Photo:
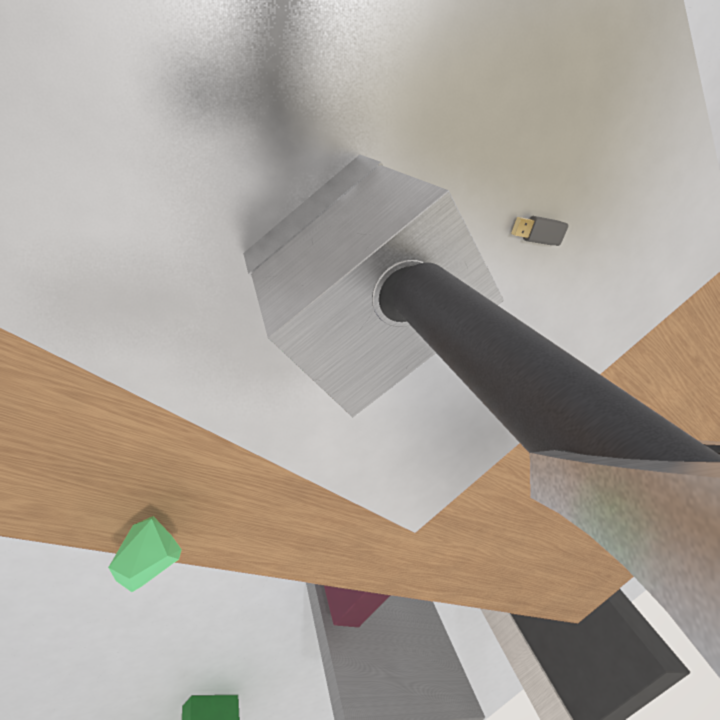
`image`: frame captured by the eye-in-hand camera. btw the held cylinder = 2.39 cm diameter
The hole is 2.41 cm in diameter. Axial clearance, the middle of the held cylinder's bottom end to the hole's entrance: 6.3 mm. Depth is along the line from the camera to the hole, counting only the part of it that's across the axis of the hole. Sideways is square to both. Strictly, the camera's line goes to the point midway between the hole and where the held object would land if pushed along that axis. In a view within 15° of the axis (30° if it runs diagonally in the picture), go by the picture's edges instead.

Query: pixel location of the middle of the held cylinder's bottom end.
[422, 292]

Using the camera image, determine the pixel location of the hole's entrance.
[406, 295]

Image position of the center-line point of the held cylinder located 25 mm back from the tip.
[452, 318]

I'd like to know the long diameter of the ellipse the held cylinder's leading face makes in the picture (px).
63

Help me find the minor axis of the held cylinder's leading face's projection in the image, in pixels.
51

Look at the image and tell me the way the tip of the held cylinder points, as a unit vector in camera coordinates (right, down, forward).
[-0.29, -0.49, 0.82]

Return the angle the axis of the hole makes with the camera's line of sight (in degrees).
33.0

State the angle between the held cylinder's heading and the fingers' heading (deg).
30.3

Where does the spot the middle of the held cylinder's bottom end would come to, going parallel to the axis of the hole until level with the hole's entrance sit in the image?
[415, 286]

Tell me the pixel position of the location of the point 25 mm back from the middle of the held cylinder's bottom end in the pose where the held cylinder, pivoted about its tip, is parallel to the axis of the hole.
[452, 320]

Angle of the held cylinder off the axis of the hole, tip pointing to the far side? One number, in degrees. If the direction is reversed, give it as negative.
1.1

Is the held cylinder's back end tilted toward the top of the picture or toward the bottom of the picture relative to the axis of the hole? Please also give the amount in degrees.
0.5° up

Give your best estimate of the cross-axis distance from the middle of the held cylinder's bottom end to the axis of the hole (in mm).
5
